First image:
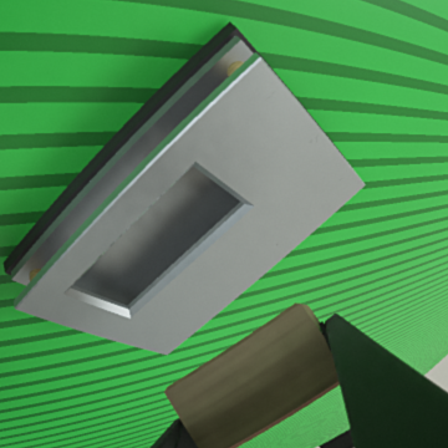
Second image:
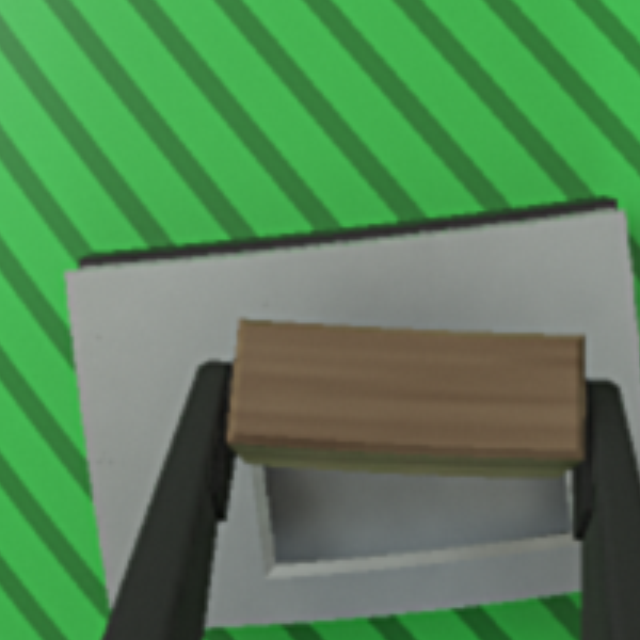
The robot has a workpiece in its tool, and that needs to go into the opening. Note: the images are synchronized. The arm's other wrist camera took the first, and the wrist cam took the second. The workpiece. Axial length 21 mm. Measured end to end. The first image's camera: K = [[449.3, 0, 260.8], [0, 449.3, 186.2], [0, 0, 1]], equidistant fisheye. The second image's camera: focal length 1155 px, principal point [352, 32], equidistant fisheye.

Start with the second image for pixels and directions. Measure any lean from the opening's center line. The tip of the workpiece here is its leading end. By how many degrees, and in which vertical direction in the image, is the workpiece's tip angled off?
21° down
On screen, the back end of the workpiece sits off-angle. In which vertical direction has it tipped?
Up
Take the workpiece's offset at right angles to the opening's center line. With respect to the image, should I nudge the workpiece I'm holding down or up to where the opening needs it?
down
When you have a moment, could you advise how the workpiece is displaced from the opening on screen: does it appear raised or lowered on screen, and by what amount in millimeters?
Raised, 17 mm
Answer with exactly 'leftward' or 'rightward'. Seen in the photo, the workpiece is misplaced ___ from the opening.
leftward
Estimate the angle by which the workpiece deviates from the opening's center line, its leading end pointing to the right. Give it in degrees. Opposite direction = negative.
-1
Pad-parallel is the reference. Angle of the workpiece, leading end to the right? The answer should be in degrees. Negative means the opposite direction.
-1
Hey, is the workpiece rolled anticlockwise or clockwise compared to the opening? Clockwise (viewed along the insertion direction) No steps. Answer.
clockwise
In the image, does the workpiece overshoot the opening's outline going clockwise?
Yes.
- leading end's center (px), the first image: [236, 346]
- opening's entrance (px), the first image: [157, 250]
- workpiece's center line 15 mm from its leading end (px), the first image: [269, 396]
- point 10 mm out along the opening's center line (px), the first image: [169, 279]
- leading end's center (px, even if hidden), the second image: [404, 420]
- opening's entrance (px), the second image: [416, 491]
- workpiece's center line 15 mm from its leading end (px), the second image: [407, 399]
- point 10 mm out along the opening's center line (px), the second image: [417, 508]
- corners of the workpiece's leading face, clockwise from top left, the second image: [262, 364], [551, 378], [549, 472], [253, 458]
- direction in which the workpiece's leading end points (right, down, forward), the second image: [0.02, 0.48, 0.88]
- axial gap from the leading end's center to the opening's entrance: 26 mm
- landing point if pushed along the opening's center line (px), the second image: [404, 386]
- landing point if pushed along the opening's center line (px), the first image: [199, 271]
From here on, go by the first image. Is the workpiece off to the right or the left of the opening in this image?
The right
